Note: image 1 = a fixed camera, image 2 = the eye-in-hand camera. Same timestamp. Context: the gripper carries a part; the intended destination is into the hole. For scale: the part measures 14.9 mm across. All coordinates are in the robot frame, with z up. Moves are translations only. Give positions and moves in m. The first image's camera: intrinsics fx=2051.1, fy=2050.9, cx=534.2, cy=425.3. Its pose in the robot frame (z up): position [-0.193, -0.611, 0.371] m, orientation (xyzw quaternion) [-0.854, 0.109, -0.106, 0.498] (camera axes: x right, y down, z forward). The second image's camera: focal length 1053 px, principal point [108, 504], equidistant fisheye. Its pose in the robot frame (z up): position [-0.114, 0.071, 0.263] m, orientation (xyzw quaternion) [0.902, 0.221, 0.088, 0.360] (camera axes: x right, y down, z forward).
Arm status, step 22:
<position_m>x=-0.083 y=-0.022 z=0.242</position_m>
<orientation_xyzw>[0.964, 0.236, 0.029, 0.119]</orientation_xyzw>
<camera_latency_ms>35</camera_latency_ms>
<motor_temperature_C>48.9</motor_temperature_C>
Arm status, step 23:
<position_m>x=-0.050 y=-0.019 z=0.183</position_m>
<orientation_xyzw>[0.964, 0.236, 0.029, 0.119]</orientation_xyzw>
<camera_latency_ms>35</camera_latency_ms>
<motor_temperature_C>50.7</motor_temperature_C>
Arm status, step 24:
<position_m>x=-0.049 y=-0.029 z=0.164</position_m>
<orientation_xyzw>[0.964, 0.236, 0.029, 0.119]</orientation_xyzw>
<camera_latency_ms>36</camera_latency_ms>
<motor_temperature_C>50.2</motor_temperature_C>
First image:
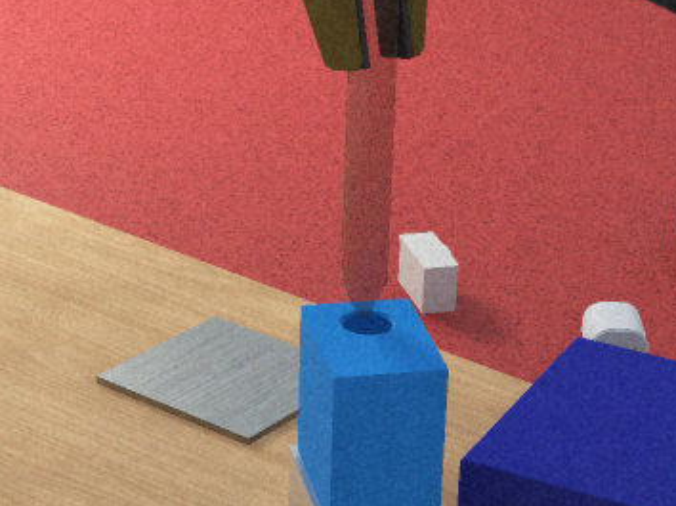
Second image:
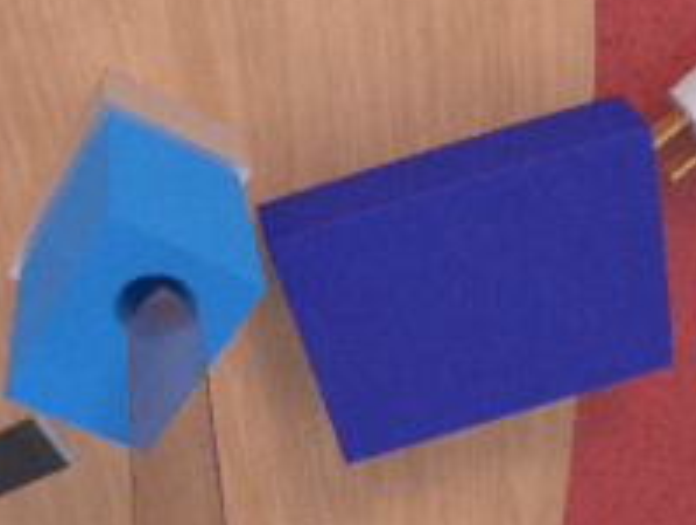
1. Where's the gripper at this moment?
x=-0.049 y=-0.029 z=0.164
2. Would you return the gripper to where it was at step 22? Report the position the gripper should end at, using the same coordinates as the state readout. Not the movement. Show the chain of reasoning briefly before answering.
Now at x=-0.049 y=-0.029 z=0.164
Move by x=-0.034 y=0.007 z=0.078
x: -0.049 - 0.034 = -0.083
y: -0.029 + 0.007 = -0.022
z: 0.164 + 0.078 = 0.242
So: x=-0.083 y=-0.022 z=0.242
